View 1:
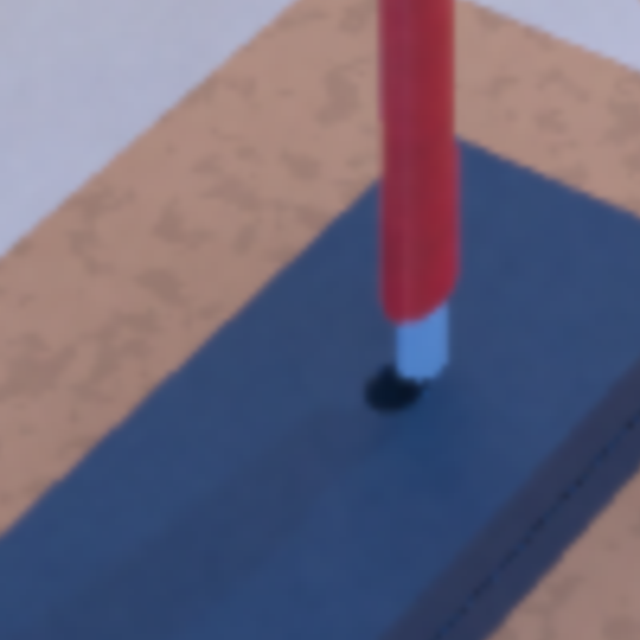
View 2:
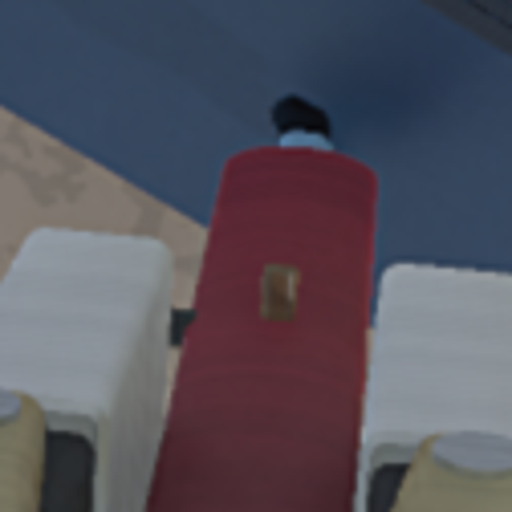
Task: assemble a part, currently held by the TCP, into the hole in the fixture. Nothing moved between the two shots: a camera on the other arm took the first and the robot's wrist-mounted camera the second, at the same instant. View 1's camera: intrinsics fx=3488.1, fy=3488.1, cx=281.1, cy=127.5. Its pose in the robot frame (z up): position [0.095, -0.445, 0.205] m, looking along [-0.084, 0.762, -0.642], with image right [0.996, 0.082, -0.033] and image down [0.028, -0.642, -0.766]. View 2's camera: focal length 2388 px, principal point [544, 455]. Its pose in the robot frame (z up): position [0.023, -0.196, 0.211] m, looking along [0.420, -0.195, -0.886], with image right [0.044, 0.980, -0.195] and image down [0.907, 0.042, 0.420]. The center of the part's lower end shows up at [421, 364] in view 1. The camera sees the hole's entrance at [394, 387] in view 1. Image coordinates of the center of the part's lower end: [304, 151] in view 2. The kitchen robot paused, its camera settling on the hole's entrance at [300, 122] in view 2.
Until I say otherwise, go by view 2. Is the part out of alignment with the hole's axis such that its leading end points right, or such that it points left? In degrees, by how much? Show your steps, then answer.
Leading end at [304, 151]
50 mm back along its center line: [272, 368]
If it were straight, that would be at [90, 382]
The difference has a component of 176.1 px right
At about 14.48 px/mm, that's 176.1 / 14.48 = 12.2 mm
Its tail end leans asin(12.2 / 50) = 14° that way, so its leading end points left
Answer: left, 14 degrees
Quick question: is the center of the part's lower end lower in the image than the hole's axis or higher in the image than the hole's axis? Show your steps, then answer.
Leading end at [304, 151], hole at [300, 122]
Gap along the axis ≈ 1.8 mm
Pushed straight in, it lands at [310, 145]
Its miss has a component of 21.7 px down in the image
Scale that way ≈ 11.25 px/mm
Offset = 21.7 / 11.25 = 1.9 mm
Answer: lower
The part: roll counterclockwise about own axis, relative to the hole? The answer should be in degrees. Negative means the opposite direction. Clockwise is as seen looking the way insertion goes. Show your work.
Across its leading end, its midline runs from [276, 148] to [331, 154]
Matched to the hole, that would run from [279, 138] to [328, 163]
So it's rolled about 22° counterclockwise
Answer: 22
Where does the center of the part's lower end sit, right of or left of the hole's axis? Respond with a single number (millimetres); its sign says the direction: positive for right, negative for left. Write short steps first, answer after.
Leading end at [304, 151], hole at [300, 122]
Gap along the axis ≈ 1.8 mm
Pushed straight in, it lands at [310, 145]
Its miss has a component of 8.7 px right
Scale that way ≈ 11.29 px/mm
Offset = 8.7 / 11.29 = 0.8 mm
Answer: 0.8
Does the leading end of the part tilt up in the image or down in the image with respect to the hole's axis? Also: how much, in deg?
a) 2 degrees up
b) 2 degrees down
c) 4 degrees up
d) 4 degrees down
b
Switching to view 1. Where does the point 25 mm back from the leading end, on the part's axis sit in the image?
[417, 60]
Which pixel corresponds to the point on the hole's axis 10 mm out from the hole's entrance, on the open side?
[393, 288]
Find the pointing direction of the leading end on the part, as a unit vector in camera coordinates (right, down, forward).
[0.03, 0.90, 0.43]
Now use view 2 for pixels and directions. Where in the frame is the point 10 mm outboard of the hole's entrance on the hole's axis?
[265, 159]
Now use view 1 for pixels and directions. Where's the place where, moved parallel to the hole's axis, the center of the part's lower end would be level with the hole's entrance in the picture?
[421, 381]
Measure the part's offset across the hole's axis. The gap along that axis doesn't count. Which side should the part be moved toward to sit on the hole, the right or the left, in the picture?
left
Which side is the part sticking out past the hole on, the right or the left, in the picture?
right
